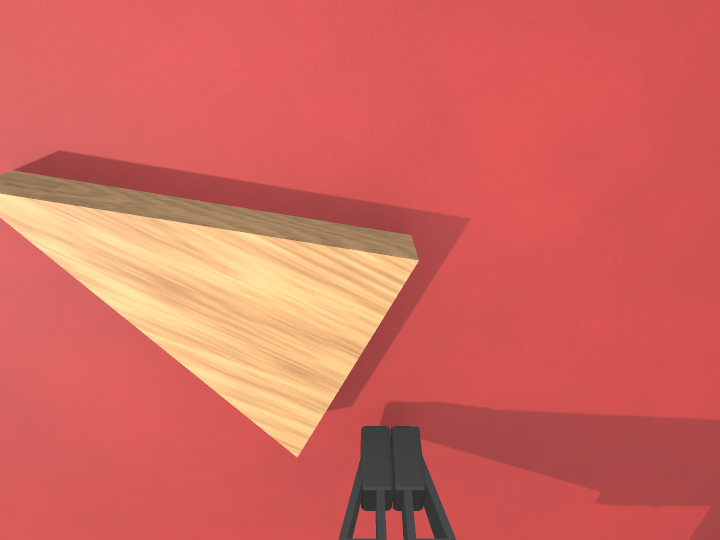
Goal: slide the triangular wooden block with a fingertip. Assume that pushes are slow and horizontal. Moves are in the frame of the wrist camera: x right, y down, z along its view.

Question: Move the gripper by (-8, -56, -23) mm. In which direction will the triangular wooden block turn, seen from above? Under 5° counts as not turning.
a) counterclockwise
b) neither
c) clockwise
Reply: a
